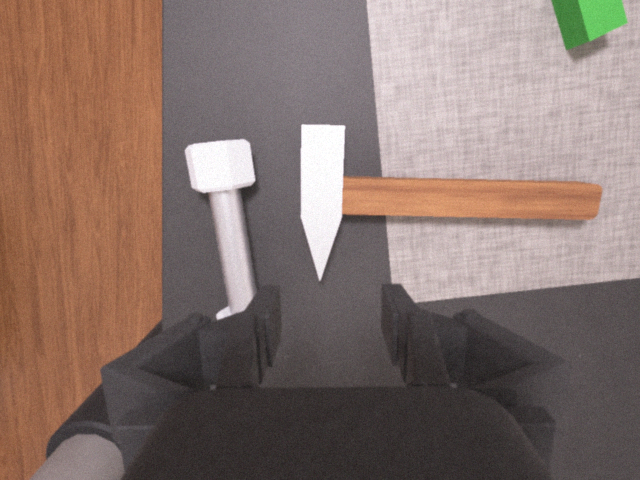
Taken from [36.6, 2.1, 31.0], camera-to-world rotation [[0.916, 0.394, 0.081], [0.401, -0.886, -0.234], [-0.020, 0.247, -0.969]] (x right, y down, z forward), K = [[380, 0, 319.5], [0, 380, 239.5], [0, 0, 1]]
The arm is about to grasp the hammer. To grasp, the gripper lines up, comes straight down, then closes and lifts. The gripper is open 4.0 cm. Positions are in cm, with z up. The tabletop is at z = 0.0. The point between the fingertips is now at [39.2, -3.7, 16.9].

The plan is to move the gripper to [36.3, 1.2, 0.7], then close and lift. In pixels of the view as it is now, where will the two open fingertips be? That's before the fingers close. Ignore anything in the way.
[294, 153] and [346, 152]

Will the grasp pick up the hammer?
Yes.
